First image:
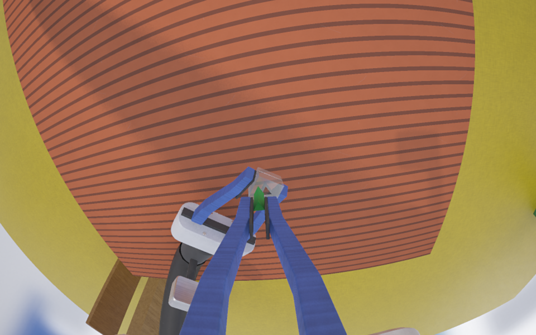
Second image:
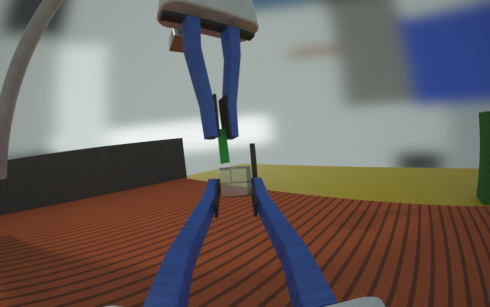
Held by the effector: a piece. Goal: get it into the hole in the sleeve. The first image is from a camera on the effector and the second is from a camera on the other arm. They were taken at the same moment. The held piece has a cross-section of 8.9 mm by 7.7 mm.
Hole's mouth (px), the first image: (266, 192)
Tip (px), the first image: (258, 191)
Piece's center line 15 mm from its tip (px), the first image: (258, 199)
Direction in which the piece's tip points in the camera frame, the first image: [-0.03, -0.35, 0.94]
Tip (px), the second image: (223, 162)
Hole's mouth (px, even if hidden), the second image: (233, 168)
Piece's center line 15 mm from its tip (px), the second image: (221, 145)
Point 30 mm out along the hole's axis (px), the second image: (230, 133)
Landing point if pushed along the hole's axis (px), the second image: (224, 168)
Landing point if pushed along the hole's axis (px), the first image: (258, 188)

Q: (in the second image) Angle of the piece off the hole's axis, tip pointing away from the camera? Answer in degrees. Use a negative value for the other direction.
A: 0

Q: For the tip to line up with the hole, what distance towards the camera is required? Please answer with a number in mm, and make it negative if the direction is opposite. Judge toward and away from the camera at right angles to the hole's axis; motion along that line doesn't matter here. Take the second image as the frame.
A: -0.4

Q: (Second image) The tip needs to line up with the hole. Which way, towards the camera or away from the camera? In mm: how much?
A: 0.4 mm away

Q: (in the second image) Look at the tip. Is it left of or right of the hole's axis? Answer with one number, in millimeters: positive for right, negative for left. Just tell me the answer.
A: -7.8

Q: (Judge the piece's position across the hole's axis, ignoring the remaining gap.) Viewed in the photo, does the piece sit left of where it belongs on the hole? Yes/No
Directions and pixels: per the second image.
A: Yes
